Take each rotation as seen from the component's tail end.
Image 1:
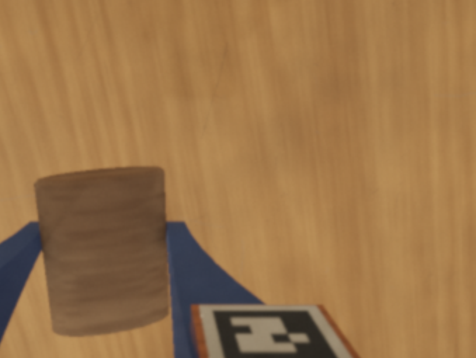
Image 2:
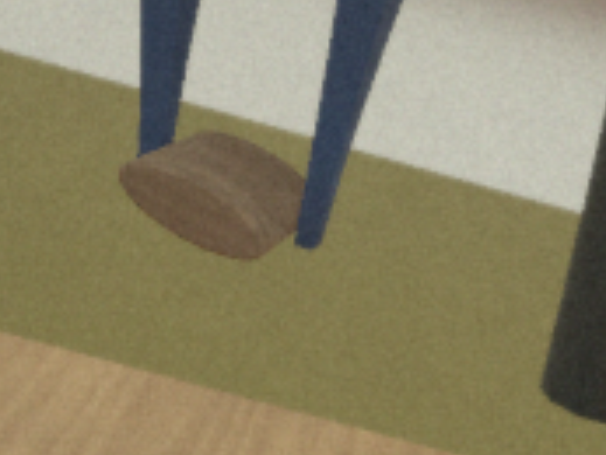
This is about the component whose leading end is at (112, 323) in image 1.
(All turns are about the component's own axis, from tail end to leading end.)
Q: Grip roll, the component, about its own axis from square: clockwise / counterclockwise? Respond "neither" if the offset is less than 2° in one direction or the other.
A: counterclockwise
